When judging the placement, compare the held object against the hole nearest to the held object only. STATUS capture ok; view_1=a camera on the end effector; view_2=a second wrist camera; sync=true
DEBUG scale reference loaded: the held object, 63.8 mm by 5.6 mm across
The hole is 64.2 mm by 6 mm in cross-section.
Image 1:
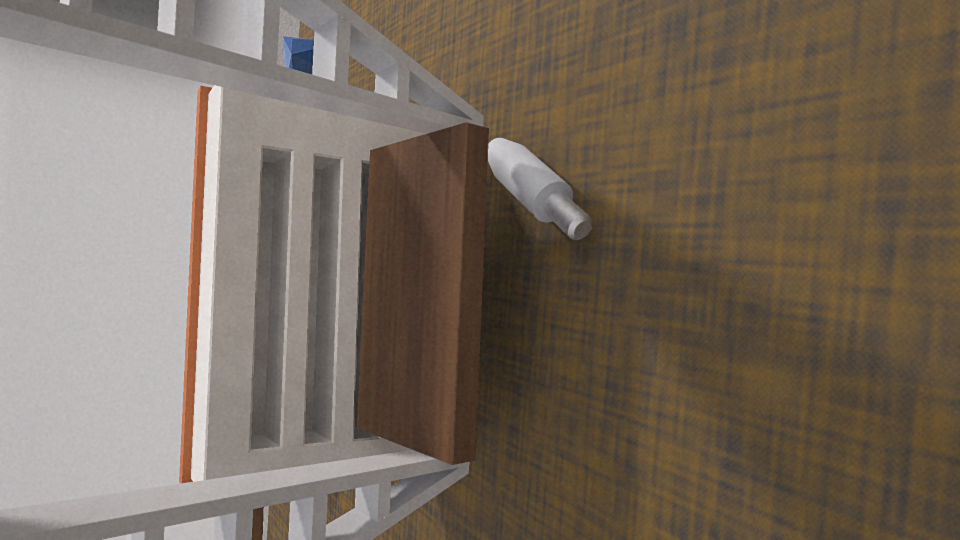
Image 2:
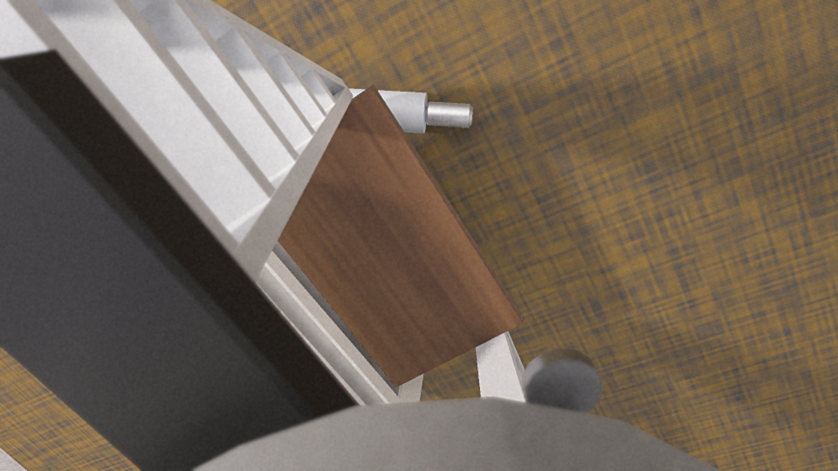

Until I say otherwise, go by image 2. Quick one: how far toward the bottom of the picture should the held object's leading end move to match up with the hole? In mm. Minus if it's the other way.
2
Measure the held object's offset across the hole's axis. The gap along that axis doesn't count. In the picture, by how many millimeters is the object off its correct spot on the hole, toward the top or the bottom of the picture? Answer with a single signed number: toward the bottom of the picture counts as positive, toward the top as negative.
-2 mm
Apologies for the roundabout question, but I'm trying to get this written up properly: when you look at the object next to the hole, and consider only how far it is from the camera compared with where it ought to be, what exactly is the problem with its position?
It's too close to the camera
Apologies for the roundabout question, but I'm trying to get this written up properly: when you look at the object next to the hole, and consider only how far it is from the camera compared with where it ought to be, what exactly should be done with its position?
Move it farther from the camera
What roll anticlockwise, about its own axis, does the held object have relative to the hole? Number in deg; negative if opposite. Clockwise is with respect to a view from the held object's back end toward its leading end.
0
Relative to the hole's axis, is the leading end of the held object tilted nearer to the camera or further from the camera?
Nearer
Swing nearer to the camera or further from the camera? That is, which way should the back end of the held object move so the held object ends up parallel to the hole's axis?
Nearer
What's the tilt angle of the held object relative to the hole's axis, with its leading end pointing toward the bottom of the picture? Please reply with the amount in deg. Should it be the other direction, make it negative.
1
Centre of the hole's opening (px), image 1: (371, 299)
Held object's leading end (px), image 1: (373, 288)
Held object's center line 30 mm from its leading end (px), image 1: (452, 291)
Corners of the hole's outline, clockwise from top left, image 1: (363, 162), (387, 165), (379, 437), (354, 439)
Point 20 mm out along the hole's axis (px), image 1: (408, 299)
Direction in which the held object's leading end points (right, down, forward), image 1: [-0.64, 0.00, 0.77]
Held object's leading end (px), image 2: (321, 287)
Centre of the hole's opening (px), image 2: (324, 297)
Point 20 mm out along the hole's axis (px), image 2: (392, 261)
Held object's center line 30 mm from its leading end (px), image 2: (430, 225)
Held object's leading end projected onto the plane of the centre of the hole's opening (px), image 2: (317, 290)
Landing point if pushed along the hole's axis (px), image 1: (371, 288)
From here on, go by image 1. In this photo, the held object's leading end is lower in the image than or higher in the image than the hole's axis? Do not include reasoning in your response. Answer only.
Higher
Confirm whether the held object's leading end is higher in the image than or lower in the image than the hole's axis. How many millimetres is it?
Higher, 3 mm
